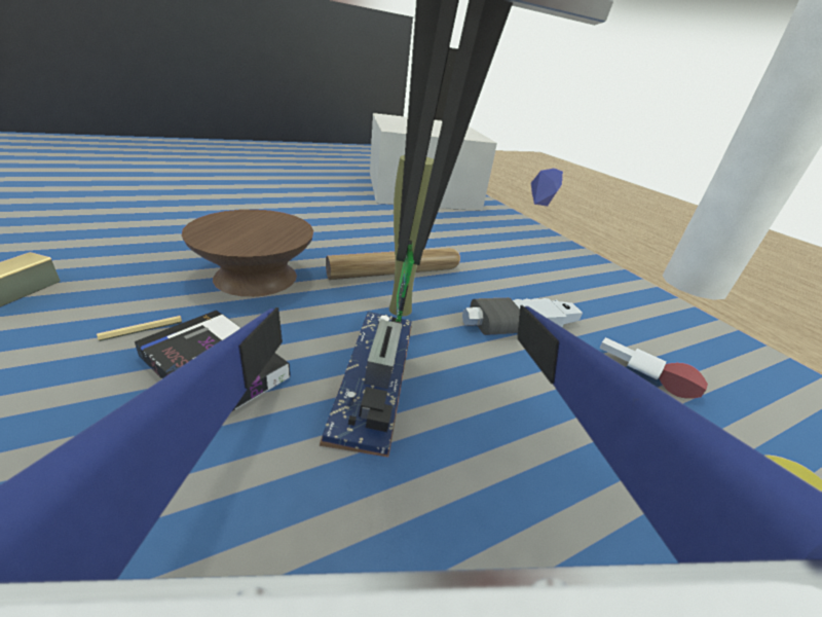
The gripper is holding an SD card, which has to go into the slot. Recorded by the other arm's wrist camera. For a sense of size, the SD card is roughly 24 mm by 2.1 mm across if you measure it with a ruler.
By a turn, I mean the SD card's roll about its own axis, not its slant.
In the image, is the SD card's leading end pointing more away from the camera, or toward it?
Away
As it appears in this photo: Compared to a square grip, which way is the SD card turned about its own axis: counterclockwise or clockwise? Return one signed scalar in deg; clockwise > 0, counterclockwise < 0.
-7
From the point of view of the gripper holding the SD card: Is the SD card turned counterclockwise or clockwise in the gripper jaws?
Counterclockwise
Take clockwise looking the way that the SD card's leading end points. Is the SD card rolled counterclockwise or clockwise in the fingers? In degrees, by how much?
Counterclockwise, 7 degrees
